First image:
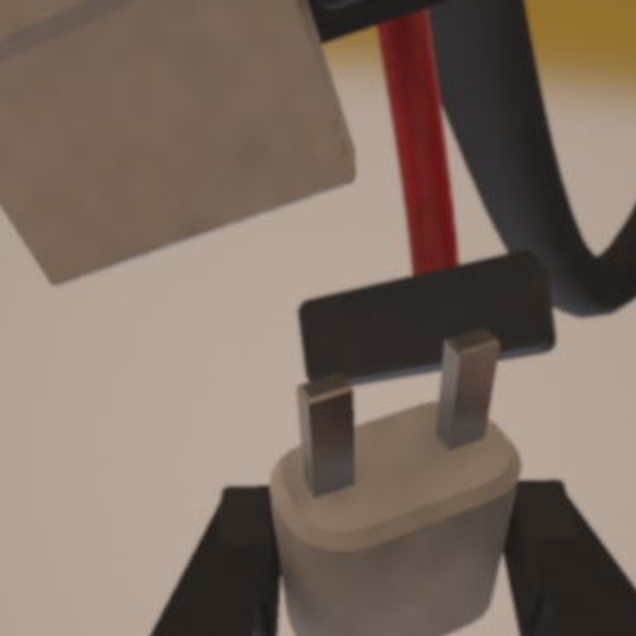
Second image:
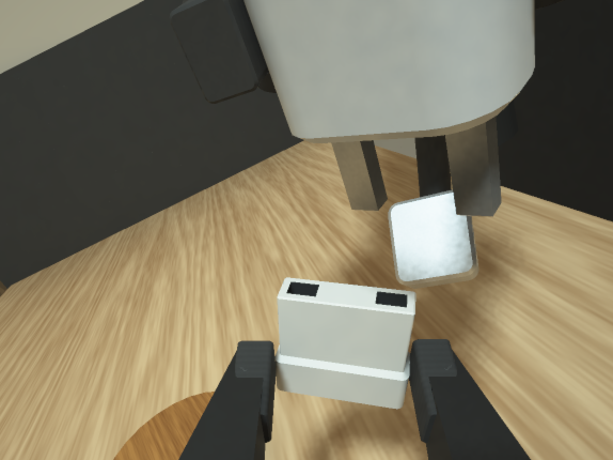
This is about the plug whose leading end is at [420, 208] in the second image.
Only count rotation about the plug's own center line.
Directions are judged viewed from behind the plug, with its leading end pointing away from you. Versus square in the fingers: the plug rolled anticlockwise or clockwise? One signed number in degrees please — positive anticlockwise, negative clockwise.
-24
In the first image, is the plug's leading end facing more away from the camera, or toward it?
toward
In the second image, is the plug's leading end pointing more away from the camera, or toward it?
away
